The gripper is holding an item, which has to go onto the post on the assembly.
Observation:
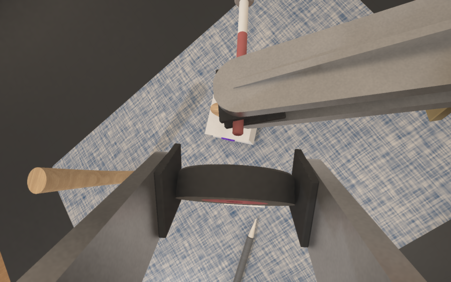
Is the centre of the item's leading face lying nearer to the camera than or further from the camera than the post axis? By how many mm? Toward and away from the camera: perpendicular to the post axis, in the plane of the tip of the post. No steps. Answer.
0.0 mm
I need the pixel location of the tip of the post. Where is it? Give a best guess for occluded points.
[237, 134]
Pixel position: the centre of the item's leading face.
[235, 174]
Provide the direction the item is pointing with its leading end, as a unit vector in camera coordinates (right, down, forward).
[0.06, -0.96, 0.27]
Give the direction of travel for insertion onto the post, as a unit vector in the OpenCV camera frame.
[0.06, -0.96, 0.27]
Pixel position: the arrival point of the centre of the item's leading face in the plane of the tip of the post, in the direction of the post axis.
[237, 134]
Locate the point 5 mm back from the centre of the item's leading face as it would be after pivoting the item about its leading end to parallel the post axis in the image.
[235, 188]
